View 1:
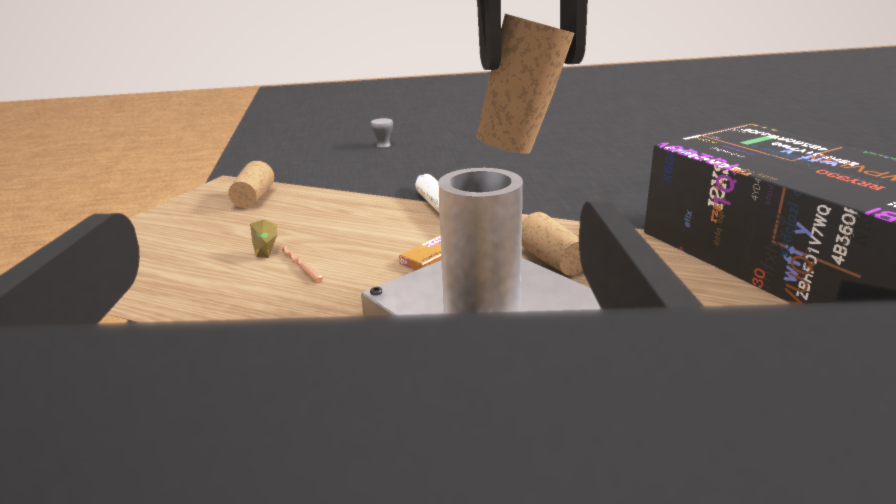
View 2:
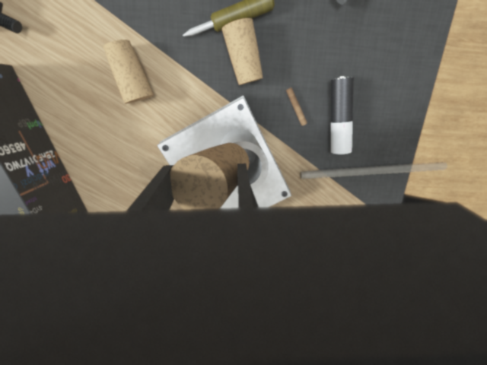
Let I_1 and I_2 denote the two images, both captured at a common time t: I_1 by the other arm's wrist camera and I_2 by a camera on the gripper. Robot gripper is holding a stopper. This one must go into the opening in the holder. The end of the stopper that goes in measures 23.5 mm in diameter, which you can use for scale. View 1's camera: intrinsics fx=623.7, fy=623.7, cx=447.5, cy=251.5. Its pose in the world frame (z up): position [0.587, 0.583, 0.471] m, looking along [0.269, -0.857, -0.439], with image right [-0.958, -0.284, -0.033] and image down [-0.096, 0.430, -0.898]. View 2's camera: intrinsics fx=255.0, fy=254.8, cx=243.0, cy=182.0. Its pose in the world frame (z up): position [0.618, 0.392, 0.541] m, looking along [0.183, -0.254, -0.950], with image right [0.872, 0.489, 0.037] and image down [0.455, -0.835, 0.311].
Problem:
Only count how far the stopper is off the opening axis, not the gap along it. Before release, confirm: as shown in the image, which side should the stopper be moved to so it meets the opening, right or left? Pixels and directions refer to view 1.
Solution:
Left

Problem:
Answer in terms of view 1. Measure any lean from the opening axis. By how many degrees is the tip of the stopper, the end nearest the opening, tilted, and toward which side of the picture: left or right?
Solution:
16° to the left

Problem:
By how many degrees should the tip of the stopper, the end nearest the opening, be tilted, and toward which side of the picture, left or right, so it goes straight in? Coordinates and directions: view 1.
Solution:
16° to the right

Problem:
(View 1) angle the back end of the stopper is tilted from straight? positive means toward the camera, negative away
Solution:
-5°

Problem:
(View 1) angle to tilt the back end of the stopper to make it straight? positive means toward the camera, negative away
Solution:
+5°

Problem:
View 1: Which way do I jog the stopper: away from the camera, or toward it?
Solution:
away

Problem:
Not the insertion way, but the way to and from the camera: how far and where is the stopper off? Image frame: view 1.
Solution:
5.8 mm too close to the camera

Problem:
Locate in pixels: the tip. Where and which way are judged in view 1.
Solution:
(503, 144)

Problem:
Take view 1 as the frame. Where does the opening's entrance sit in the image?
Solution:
(480, 181)

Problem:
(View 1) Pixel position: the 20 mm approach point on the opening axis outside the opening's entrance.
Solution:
(479, 130)

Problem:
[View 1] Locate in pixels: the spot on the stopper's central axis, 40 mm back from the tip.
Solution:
(536, 33)

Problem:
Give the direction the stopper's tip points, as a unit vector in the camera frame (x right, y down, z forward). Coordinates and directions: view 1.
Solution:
[-0.25, 0.90, 0.37]

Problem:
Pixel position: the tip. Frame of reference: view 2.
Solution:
(230, 161)

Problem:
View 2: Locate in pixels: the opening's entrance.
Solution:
(242, 167)

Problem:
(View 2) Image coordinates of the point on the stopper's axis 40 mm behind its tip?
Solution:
(200, 183)

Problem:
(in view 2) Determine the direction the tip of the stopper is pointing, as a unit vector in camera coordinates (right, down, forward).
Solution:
[0.26, -0.30, 0.92]

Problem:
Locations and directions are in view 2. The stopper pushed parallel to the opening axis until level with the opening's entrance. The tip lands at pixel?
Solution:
(231, 155)

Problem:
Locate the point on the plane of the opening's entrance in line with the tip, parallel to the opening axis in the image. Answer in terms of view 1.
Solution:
(503, 186)

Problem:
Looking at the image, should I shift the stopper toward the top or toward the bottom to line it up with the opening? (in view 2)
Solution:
Shift it toward the bottom of the image.
